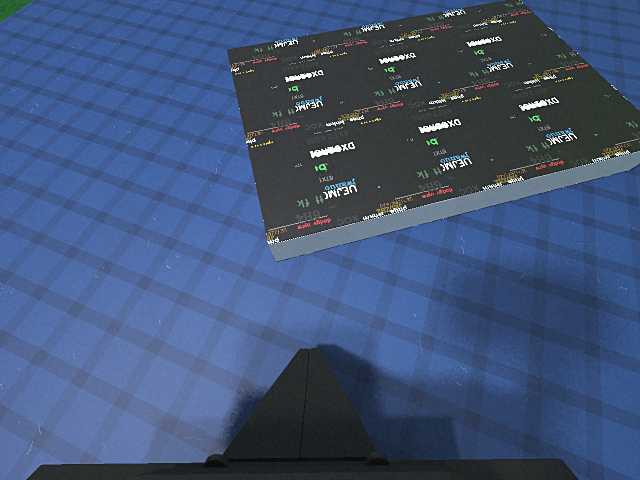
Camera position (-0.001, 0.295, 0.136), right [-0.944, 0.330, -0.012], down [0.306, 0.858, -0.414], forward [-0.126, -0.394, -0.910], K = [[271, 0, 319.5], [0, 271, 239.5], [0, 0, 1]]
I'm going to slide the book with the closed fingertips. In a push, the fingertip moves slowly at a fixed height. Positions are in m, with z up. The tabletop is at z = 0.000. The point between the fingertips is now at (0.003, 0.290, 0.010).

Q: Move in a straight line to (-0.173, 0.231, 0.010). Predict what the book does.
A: It slides, and turns counterclockwise by about 10° (seen from above).

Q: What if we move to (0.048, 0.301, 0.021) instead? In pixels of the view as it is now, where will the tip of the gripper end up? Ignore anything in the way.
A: (196, 433)

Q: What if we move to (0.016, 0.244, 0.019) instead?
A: (249, 261)

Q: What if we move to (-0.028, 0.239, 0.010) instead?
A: (335, 231)
